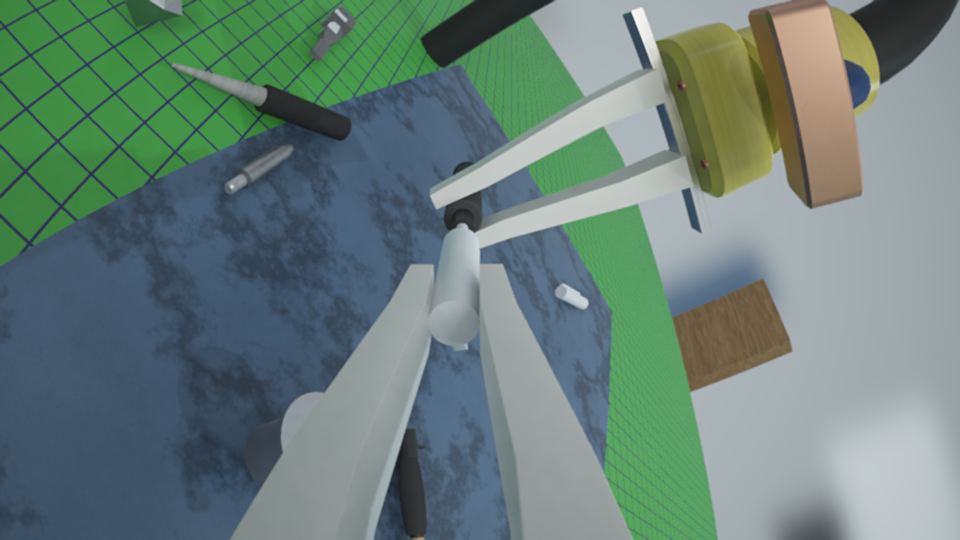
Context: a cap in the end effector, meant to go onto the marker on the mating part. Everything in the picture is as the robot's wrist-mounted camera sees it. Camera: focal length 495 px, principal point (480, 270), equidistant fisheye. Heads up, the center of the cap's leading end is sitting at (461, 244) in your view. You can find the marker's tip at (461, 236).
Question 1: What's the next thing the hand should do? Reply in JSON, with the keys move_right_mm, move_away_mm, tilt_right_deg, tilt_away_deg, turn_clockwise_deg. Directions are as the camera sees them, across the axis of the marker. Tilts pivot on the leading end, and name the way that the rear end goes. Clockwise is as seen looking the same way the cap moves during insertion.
{"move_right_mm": -0.2, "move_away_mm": 0.0, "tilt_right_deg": 0, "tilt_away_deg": 0, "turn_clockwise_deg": 0}
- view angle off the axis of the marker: 19.0°
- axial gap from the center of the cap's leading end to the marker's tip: 9.1 mm
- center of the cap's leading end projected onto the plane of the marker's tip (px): (461, 236)
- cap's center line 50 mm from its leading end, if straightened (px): (454, 314)
